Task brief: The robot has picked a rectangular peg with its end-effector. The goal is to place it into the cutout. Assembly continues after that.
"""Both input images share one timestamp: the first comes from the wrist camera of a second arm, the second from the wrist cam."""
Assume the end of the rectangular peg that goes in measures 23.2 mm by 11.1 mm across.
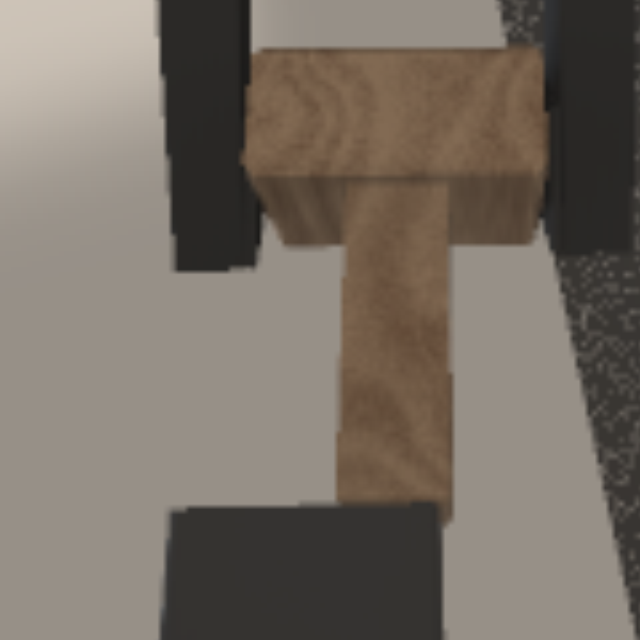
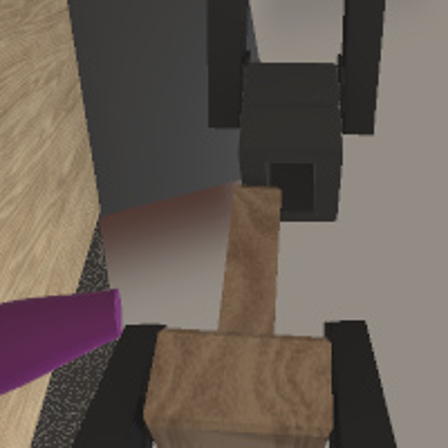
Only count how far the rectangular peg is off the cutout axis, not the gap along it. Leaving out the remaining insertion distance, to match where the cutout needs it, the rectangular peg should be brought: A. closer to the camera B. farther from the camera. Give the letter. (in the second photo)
A

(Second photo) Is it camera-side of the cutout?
No.

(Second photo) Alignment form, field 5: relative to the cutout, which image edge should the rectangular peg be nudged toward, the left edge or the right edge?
Right edge

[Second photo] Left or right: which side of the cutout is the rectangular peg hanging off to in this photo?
left

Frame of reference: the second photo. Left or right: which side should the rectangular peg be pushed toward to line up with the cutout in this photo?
right
